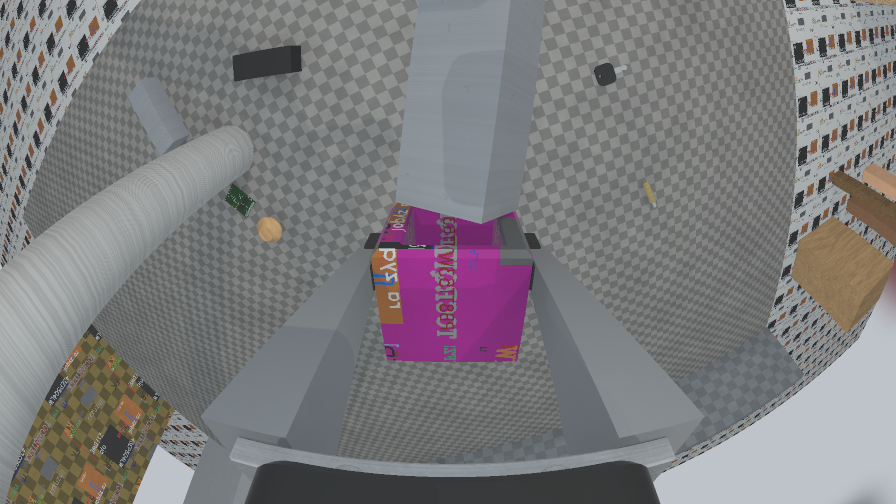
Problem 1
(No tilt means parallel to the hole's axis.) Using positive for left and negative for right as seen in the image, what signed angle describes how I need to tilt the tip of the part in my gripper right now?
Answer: -7°

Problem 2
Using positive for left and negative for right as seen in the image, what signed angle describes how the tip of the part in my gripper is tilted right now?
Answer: 7°

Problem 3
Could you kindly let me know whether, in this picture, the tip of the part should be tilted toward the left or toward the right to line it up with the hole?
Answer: The tip should be tilted toward the right.

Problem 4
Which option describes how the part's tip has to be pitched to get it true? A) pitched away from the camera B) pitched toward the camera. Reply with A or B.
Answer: A

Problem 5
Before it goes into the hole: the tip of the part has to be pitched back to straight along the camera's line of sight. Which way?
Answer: Away from the lens

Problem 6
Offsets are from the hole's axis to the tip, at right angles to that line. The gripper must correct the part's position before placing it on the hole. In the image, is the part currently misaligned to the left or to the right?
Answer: To the right
